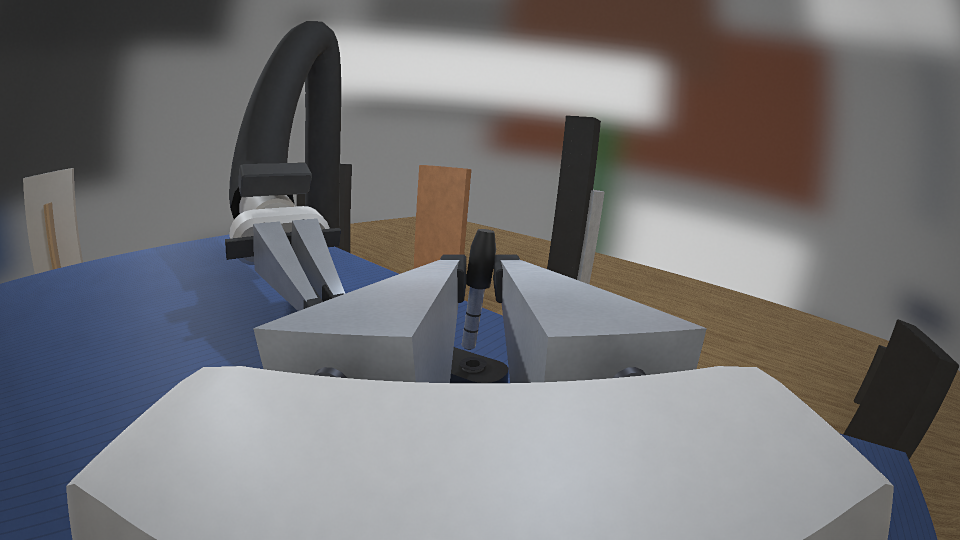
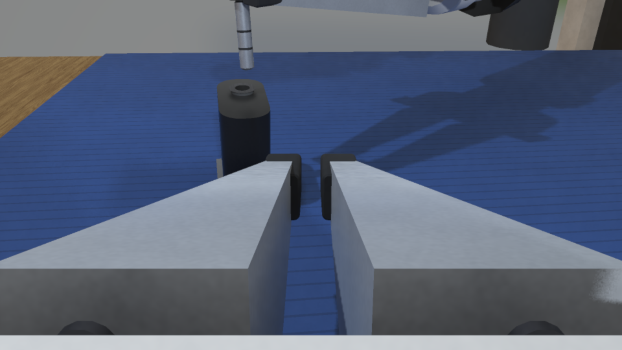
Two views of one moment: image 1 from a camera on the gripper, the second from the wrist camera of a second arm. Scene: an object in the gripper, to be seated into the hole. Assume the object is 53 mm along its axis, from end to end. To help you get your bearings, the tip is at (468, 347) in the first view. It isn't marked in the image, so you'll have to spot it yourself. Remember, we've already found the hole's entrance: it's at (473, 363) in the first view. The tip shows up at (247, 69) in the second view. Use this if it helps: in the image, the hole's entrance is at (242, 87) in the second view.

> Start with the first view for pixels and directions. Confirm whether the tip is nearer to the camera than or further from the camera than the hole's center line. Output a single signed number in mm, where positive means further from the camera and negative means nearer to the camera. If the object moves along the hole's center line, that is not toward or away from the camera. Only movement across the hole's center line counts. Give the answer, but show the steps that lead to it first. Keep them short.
The first view: tip at (468, 347), hole at (473, 363)
The second view: tip at (247, 69), hole at (242, 87)
Let g be the gap along the axis, d the offset away from the first view's camera, and s the offset to the right in the first view
s ≈ -2.1 mm
In the first view it looks 7.3 mm out along the axis: 0.87 g + 0.48 d = 7.3
In the second view it looks 2.7 mm across the axis (right is positive): -0.78 d - 0.63 s = 2.7
Solving: g = 9.4 mm, d = -1.8 mm
=> -1.8

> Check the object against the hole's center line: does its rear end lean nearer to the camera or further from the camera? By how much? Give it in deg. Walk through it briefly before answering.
If it were straight, the object would be seen about 64° from end-on
It's seen about 61° from end-on
Its rear end leans 64 - 61 = 3° nearer to the camera, so its tip points further from the camera
=> 3° nearer

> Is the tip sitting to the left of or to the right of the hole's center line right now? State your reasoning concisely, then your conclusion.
Tip at (468, 347), hole at (473, 363)
Gap along the axis ≈ 9.3 mm
Pushed straight in, it lands at (468, 365)
Its miss has a component of 4.6 px to the left
Scale that way ≈ 2.18 px/mm
Offset = 4.6 / 2.18 = 2.1 mm
=> Left

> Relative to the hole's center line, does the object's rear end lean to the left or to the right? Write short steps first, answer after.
Tip at (468, 347)
50 mm back along its center line: (485, 237)
If it were straight, that would be at (467, 235)
The difference has a component of 17.8 px to the right
At about 2.48 px/mm, that's 17.8 / 2.48 = 7.2 mm
Its rear end leans asin(7.2 / 50) = 8° that way, so its tip points to the left
=> Right
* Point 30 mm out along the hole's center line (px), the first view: (472, 302)
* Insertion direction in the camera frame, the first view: [0.00, 0.97, 0.24]
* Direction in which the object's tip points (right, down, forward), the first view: [-0.15, 0.95, 0.28]
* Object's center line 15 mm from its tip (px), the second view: (244, 35)
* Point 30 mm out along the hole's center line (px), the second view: (239, 22)
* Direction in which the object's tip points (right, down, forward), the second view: [0.03, 0.91, 0.41]
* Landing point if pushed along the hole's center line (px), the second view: (248, 88)

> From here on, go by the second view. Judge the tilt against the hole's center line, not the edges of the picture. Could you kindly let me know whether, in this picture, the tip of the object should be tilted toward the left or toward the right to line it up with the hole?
The tip should be tilted toward the left.

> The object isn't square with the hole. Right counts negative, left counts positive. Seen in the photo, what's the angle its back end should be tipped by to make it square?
-3°
